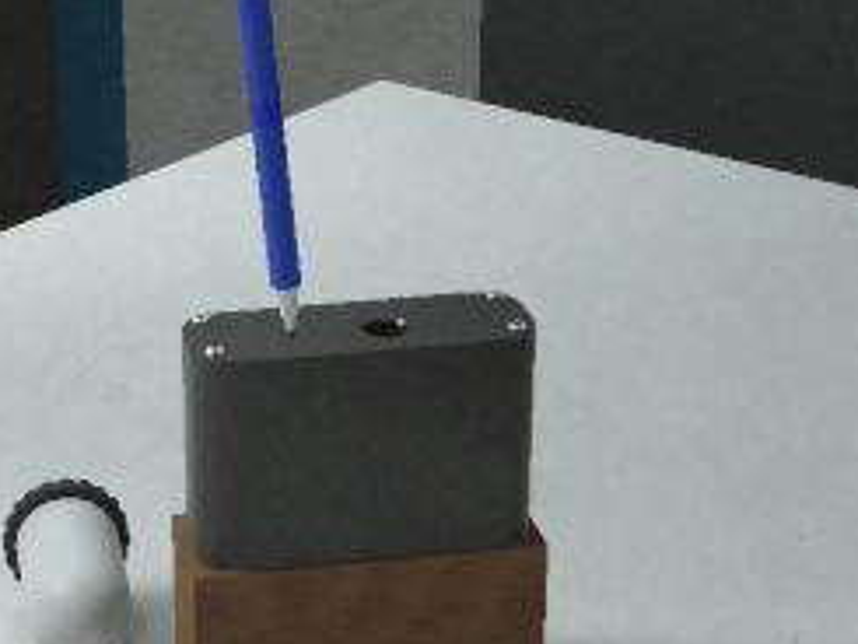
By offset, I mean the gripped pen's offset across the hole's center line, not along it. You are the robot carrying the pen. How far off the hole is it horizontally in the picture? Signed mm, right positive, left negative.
-21.9 mm

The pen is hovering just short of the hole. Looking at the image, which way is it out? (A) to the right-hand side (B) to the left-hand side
B

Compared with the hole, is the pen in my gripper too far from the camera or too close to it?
It's too close to the camera.

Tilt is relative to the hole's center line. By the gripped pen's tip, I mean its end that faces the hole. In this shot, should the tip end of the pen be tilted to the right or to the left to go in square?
It should be tilted to the left.

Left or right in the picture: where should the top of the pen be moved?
Right

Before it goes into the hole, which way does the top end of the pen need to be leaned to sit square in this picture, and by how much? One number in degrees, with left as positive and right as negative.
-5.8°
